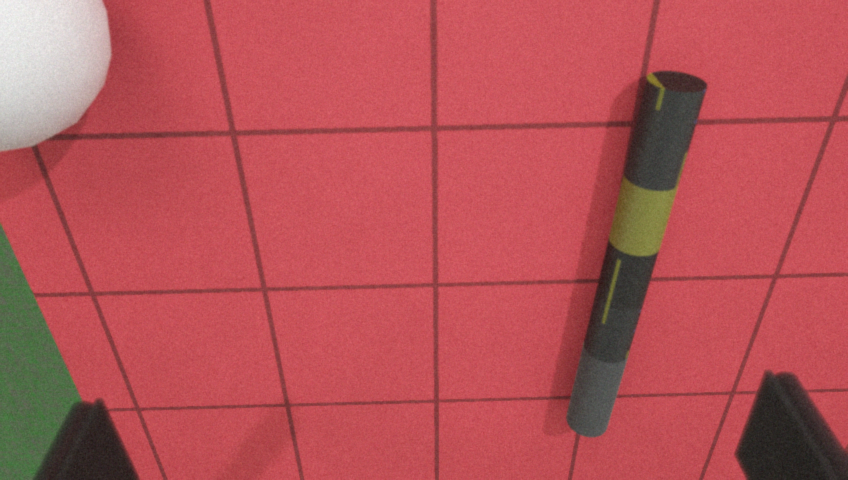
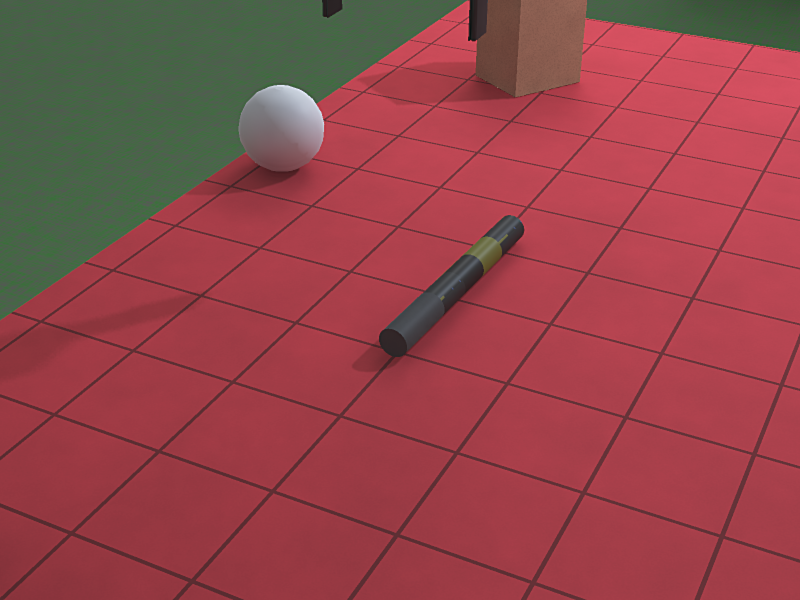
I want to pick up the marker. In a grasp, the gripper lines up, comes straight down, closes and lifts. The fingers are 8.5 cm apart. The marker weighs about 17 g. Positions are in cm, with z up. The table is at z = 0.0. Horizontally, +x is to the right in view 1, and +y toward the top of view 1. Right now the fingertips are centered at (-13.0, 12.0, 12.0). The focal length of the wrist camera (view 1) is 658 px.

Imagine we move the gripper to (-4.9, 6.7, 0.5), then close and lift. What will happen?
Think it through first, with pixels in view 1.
Open fingertips: (538, 252) and (798, 241)
Their height above the table: 0.5 cm
Way in: clear.
The fingers overlap it by 1.1 cm from their tips.
Width at the pads: 1.7 cm
Once gripped, the pads press on it head-on.
Weight: about 17 g
Center of mass: (623, 282), 1.2 cm horizontally from the middle of where it's gripped
The pads can hold that.
Answer: It's held firmly, and lifts cleanly.
